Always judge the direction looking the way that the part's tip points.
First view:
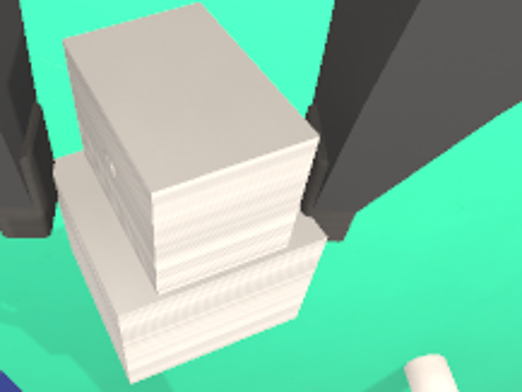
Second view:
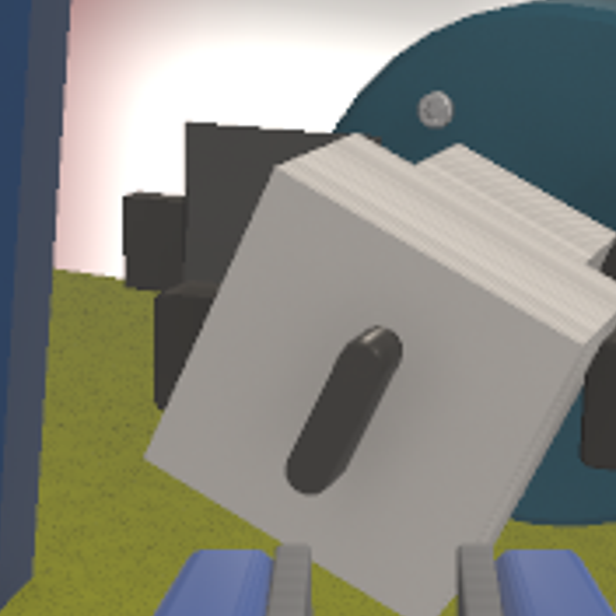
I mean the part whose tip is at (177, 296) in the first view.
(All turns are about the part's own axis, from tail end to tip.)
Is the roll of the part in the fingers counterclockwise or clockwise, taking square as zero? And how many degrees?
Counterclockwise, 25°
